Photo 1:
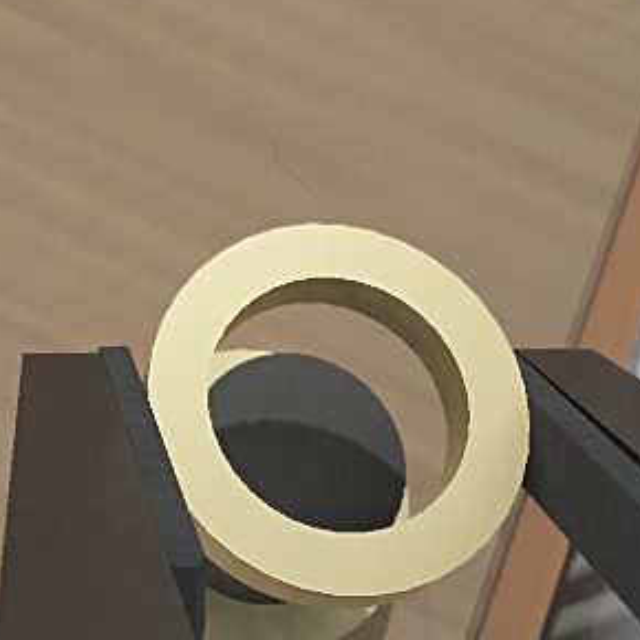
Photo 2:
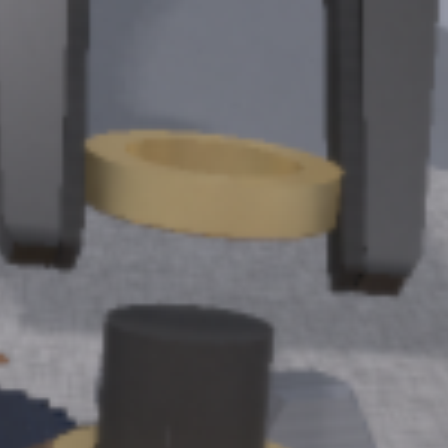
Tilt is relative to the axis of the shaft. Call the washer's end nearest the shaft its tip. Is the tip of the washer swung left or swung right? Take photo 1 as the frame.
It's swung right.

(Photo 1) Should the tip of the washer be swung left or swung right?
It should be swung left.

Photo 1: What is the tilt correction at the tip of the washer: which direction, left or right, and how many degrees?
Left, 2°

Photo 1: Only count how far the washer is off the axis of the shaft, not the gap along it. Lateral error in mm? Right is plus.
-0.9 mm

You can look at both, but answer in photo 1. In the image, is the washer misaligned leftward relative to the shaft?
Yes
